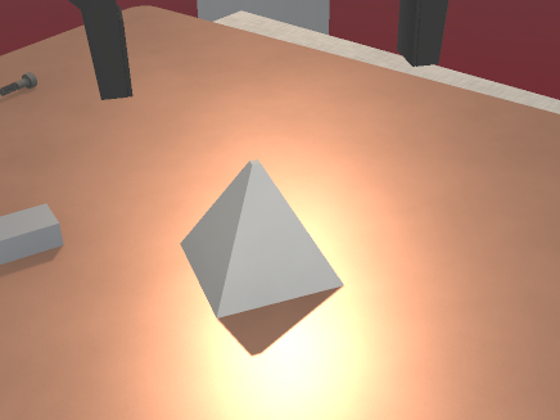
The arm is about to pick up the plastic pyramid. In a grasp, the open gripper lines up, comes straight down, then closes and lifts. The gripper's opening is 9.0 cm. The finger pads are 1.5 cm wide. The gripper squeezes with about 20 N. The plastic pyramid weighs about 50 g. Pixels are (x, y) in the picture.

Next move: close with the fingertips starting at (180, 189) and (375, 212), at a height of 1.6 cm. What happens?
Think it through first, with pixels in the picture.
Way in: clear.
The fingers overlap it by 1.1 cm from their tips.
They meet a corner or a slope.
That's too steep for friction to hold.
Answer: It slips out of the fingers as they lift.
